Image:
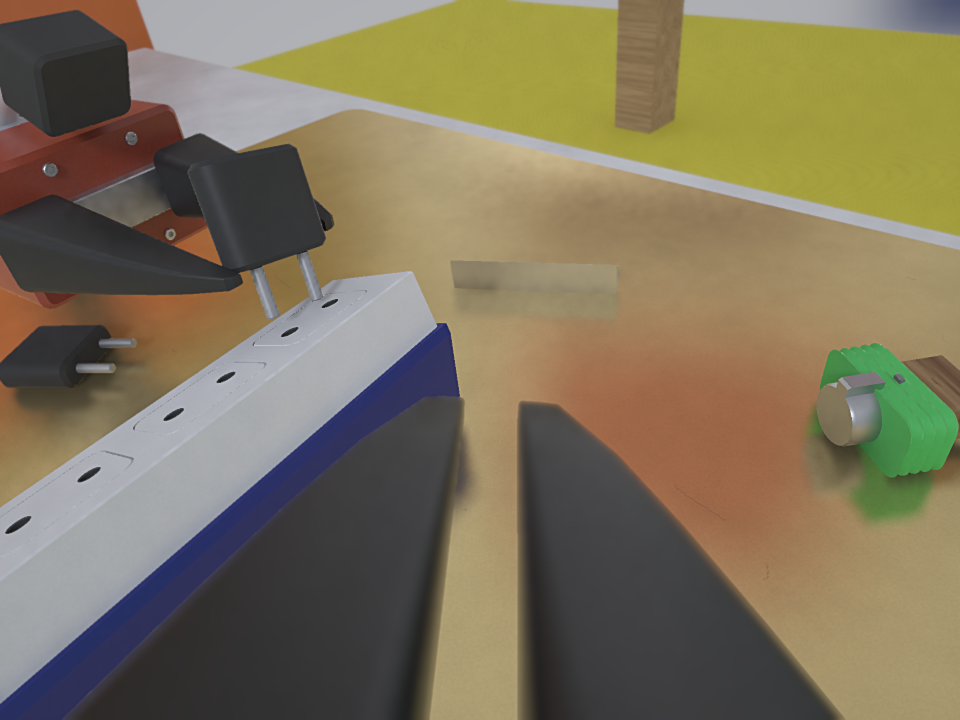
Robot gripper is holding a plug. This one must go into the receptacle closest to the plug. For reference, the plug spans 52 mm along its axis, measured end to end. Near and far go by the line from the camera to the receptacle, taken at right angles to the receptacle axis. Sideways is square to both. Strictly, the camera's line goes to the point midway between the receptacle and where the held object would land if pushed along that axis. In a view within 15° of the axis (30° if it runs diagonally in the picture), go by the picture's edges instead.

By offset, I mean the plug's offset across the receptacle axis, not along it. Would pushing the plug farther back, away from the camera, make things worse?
Yes

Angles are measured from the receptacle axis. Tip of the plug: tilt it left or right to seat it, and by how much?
Right by 9°

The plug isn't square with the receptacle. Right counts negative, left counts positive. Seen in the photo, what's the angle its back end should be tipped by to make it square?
9°

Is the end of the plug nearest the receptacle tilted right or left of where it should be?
left

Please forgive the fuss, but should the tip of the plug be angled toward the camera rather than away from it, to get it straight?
No

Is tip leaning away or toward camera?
toward

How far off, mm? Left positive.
3 mm

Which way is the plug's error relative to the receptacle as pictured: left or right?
Left

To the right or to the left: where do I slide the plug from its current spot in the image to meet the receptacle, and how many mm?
To the right, 3 mm
